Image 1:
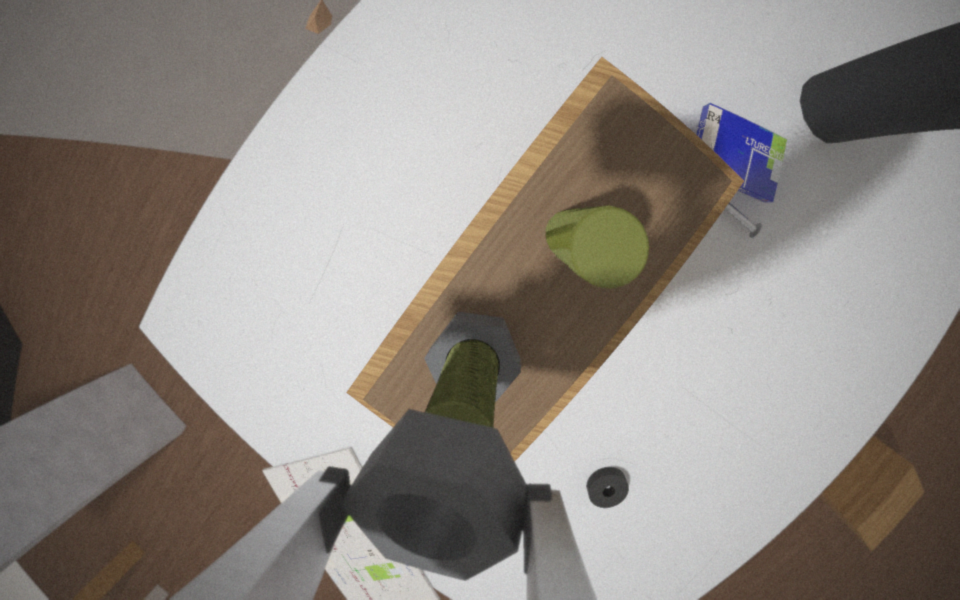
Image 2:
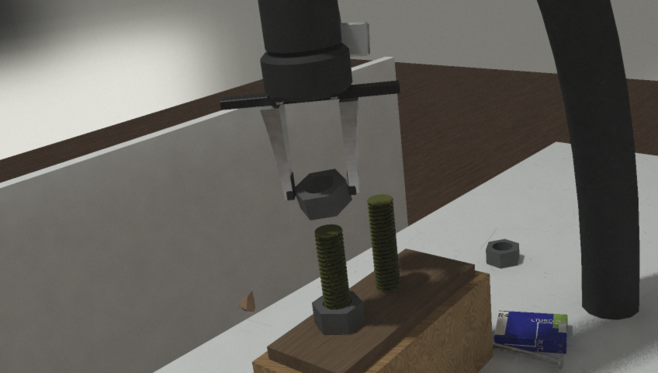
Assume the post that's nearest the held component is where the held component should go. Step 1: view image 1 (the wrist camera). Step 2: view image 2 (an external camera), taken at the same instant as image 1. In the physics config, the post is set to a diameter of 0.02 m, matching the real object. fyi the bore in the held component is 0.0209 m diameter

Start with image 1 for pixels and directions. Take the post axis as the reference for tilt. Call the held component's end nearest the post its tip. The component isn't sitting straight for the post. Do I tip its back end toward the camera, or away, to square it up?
Toward

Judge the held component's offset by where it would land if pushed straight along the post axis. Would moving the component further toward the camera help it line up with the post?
No

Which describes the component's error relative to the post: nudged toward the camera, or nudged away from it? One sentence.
It's nudged toward the camera.

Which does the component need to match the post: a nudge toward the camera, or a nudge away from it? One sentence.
It needs a nudge away from the camera.

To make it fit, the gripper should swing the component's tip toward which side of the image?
Left

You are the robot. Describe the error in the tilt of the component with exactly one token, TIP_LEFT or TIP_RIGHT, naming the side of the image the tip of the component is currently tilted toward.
TIP_RIGHT

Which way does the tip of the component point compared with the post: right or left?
Right

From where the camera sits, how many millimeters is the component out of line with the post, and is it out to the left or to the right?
0.6 mm, to the right
